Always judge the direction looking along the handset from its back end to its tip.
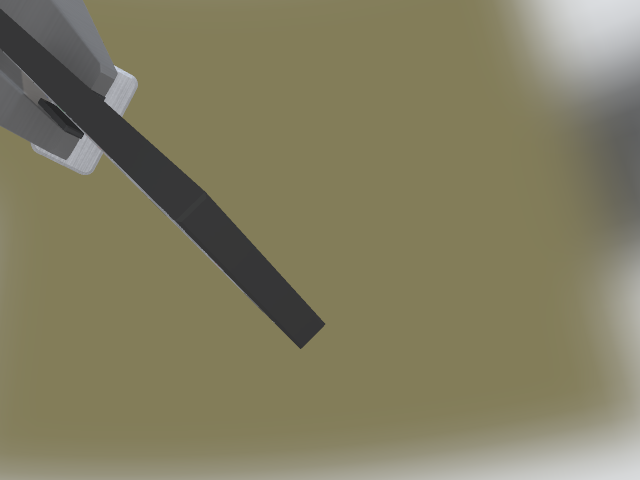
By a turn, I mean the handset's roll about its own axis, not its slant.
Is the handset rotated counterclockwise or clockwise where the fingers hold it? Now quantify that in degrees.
Counterclockwise, 17.5°
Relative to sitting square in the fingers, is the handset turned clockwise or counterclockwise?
Counterclockwise
